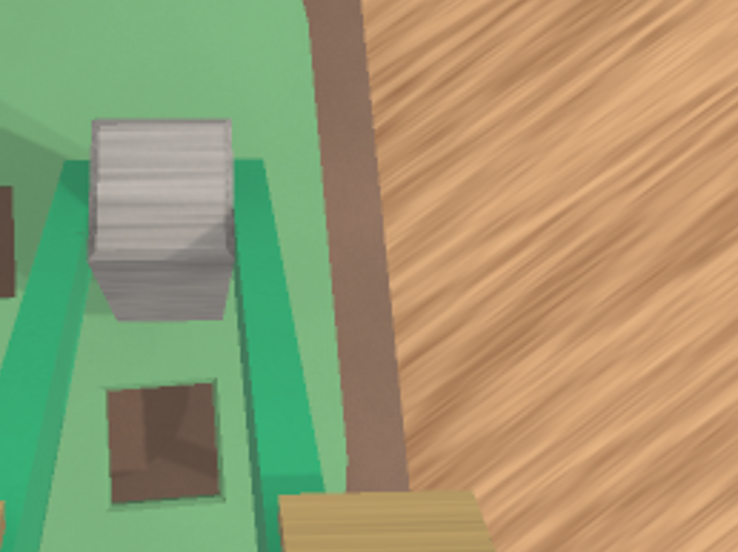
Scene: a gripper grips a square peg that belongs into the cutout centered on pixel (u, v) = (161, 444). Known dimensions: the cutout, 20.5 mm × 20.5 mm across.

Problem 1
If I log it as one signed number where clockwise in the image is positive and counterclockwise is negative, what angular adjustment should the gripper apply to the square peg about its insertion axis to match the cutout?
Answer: -3°
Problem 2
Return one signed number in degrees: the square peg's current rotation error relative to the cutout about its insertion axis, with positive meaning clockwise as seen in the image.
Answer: 3
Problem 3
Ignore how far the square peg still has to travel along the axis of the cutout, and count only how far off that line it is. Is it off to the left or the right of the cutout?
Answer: right
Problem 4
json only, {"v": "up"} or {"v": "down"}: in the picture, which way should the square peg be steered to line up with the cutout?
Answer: {"v": "down"}
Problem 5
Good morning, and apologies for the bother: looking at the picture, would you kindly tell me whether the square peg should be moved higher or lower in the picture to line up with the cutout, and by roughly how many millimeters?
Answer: Lower, by 32.5 mm
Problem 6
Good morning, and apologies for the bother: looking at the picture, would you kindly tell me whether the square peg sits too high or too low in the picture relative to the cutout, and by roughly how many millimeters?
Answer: Too high, by 32.5 mm
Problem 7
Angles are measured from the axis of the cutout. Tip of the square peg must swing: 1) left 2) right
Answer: 2
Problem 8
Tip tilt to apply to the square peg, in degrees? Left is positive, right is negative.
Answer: -2°
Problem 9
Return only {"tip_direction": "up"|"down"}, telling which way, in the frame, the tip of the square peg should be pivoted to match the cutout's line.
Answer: {"tip_direction": "up"}
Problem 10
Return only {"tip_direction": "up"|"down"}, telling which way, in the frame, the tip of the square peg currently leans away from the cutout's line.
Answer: {"tip_direction": "down"}
